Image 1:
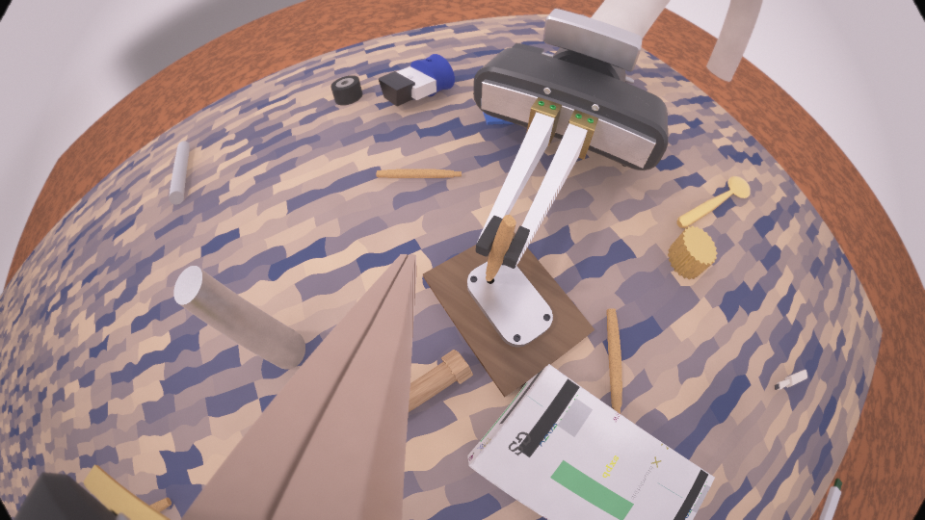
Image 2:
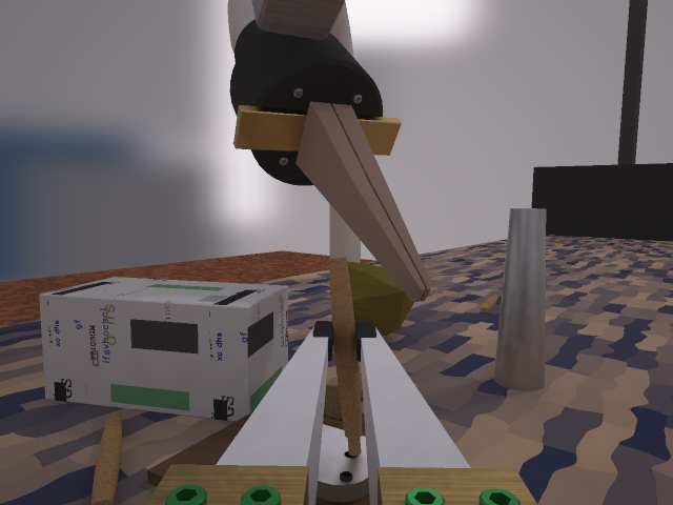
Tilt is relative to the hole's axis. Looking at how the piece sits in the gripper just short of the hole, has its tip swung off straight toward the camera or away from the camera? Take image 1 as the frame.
Its tip has swung 6° away from the camera.
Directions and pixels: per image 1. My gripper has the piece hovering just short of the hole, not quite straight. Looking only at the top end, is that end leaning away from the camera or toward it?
Toward the camera.
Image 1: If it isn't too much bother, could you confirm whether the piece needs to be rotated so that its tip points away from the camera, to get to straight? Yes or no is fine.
No
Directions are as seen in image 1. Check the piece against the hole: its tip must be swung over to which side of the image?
Right
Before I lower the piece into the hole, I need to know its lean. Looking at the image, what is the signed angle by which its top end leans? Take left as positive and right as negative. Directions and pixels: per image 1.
-4°
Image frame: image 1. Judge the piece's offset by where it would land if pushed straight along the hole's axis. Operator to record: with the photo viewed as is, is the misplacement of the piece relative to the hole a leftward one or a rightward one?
Leftward
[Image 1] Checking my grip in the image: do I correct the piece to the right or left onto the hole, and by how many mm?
Right, 1.1 mm
